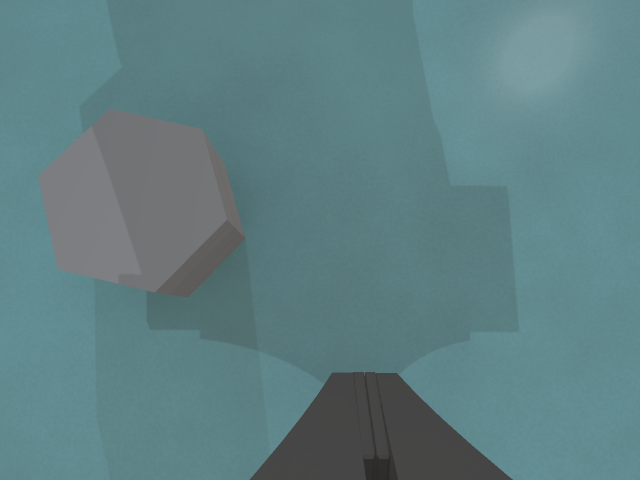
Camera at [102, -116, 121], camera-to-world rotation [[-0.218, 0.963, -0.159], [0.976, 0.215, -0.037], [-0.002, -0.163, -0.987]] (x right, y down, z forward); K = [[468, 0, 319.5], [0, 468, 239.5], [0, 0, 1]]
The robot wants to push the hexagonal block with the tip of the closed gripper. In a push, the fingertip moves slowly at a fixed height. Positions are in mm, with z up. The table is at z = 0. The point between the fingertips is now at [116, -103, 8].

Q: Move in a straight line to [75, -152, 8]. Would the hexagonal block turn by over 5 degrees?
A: Yes

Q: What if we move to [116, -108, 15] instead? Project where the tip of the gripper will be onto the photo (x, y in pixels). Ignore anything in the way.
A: [343, 391]

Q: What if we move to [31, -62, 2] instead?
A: [574, 103]

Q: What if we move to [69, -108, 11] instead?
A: [382, 191]
